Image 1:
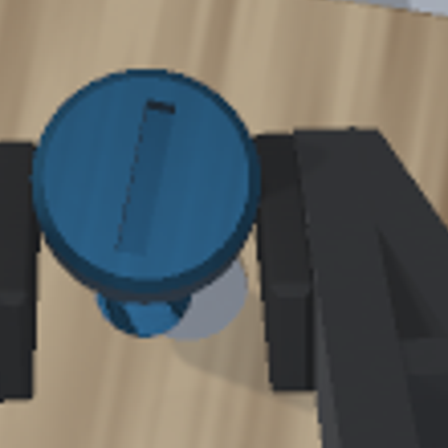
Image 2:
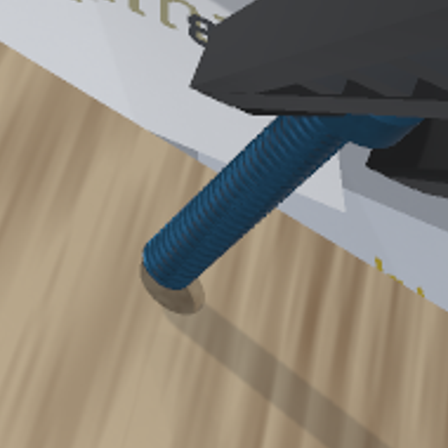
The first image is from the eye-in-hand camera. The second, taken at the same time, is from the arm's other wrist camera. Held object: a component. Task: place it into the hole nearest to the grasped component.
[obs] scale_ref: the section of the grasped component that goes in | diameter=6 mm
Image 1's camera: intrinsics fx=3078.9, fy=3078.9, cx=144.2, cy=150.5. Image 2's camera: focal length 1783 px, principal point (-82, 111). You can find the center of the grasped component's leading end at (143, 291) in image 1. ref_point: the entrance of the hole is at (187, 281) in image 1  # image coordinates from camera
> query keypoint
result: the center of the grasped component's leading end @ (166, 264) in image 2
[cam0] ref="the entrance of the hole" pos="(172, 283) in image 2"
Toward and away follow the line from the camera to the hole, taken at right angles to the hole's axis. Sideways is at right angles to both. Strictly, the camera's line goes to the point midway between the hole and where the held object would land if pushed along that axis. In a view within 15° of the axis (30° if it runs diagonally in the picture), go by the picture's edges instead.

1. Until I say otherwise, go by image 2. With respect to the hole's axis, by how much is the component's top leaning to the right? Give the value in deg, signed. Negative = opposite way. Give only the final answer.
4

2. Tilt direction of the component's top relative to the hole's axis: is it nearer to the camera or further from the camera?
Nearer

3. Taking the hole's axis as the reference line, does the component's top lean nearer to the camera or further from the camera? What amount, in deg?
7° nearer

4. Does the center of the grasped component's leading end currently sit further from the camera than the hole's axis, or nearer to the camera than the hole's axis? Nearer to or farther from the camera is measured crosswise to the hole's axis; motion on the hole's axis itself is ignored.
Nearer

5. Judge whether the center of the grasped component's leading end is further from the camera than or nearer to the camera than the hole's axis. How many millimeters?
2.7 mm nearer
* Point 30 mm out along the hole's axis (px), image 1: (189, 112)
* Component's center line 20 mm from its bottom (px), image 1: (145, 231)
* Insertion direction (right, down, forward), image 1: [0.01, 0.34, 0.94]
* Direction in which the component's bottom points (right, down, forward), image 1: [0.00, 0.21, 0.98]
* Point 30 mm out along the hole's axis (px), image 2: (345, 89)
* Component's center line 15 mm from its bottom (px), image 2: (250, 186)
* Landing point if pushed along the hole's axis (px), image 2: (148, 285)
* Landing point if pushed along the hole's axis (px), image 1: (144, 307)

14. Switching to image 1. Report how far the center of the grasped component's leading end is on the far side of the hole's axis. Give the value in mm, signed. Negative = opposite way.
-1.7

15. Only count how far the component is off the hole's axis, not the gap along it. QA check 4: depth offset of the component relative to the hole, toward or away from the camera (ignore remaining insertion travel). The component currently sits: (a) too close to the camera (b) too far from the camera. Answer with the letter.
a
